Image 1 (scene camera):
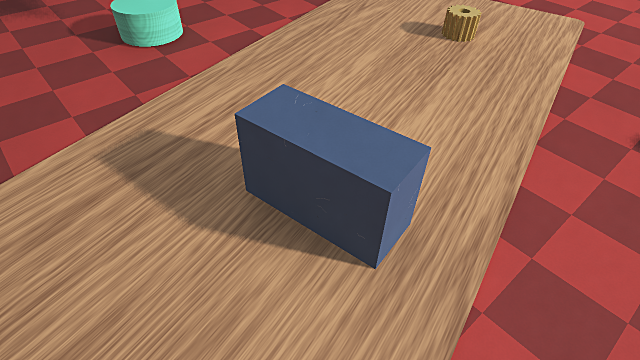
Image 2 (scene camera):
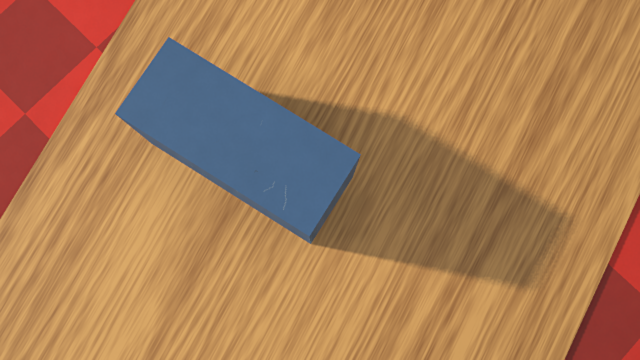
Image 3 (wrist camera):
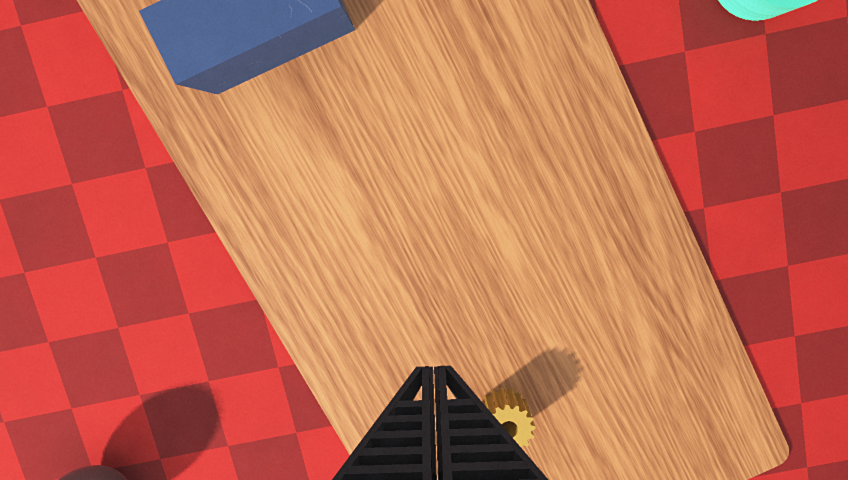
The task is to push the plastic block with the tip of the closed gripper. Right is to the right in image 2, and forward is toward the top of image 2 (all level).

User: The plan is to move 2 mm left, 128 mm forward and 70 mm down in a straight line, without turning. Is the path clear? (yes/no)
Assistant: yes
